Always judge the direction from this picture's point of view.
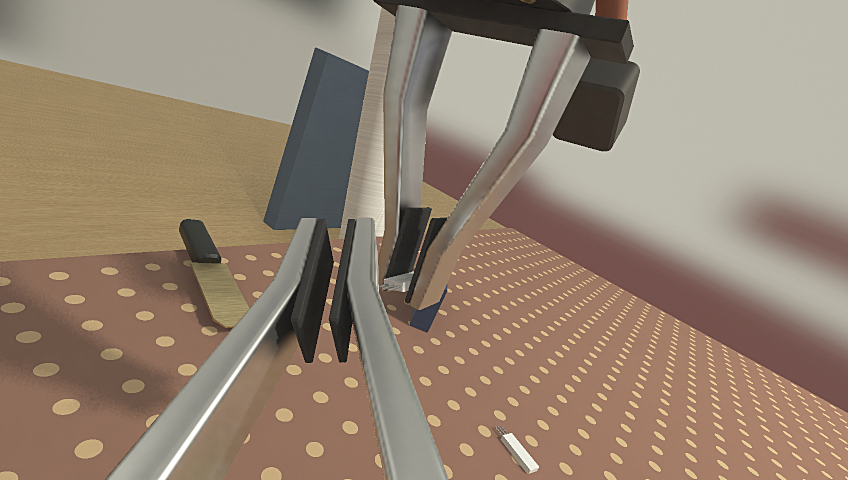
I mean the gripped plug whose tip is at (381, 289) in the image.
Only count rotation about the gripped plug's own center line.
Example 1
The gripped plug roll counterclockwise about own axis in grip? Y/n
Yes
